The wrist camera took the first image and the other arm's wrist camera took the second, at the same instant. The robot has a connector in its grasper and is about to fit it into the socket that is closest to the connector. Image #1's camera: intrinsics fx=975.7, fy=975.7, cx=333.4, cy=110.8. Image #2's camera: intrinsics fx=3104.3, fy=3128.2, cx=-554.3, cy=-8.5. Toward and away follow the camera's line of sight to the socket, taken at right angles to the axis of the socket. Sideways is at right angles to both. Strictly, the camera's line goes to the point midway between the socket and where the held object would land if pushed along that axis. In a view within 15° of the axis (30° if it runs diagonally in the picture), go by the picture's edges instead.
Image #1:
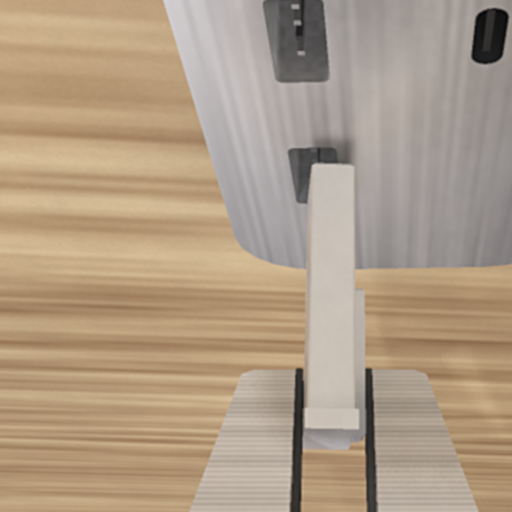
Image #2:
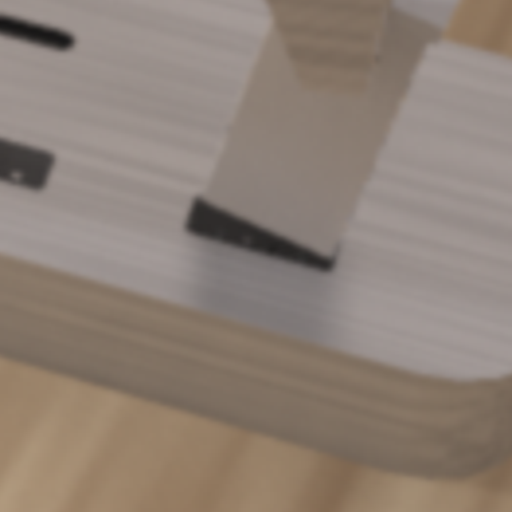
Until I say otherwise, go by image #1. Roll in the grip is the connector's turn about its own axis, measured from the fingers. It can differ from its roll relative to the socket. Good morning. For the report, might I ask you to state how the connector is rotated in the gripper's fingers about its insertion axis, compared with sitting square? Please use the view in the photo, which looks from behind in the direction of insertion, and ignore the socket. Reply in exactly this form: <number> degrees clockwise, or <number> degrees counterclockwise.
4 degrees clockwise

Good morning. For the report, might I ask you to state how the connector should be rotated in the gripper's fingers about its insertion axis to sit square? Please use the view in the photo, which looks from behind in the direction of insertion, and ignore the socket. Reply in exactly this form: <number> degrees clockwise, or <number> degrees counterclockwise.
4 degrees counterclockwise

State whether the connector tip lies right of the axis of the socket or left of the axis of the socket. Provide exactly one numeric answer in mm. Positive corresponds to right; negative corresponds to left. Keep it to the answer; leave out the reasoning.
2

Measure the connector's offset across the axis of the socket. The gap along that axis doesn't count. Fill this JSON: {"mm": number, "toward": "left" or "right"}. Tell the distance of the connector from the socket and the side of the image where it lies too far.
{"mm": 2, "toward": "right"}

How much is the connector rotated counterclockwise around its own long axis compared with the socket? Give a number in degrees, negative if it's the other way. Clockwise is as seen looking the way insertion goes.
-7

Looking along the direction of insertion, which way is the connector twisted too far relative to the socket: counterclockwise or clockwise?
clockwise

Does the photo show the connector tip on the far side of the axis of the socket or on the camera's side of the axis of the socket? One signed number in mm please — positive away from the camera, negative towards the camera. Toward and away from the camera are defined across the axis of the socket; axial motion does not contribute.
0

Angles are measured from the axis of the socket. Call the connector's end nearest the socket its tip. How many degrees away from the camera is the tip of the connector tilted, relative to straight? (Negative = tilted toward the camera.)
-6°

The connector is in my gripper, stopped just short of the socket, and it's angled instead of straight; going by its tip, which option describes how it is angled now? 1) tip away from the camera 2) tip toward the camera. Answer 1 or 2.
2
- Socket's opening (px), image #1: x=315, y=176
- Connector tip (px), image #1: x=330, y=184
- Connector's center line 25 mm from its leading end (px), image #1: x=328, y=393
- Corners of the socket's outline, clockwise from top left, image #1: x=286, y=148, x=336, y=147, x=341, y=203, x=296, y=204
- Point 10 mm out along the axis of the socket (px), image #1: x=314, y=251
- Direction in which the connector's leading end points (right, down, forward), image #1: [0.01, -0.89, 0.45]
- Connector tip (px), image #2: x=272, y=214
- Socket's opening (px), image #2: x=263, y=232
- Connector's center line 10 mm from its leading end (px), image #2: x=304, y=138
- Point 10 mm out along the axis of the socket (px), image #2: x=282, y=152
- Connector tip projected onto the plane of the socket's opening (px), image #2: x=271, y=220
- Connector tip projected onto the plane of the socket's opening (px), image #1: x=330, y=178

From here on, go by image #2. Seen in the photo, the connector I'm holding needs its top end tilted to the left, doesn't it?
Yes
